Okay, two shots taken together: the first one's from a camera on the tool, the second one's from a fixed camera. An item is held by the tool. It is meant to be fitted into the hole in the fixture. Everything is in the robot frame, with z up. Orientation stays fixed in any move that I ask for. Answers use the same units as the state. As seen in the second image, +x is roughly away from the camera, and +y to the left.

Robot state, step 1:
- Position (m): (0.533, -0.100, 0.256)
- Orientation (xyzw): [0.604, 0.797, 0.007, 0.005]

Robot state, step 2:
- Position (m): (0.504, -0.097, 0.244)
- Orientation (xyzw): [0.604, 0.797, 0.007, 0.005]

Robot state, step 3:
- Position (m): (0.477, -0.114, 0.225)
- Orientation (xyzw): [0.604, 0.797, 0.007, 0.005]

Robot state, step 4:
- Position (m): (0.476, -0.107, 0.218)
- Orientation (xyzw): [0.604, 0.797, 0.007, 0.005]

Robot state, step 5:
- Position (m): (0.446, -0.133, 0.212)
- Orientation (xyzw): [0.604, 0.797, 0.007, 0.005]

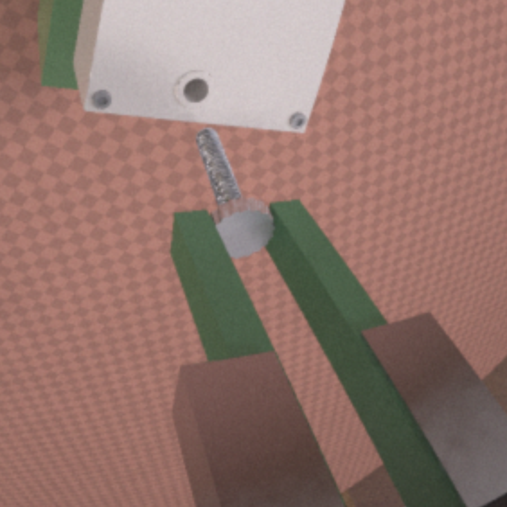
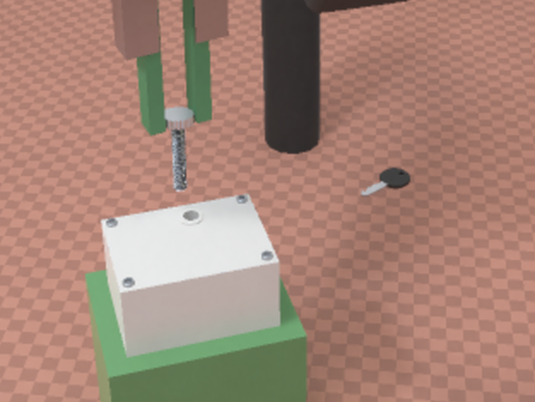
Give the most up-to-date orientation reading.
[0.604, 0.797, 0.007, 0.005]
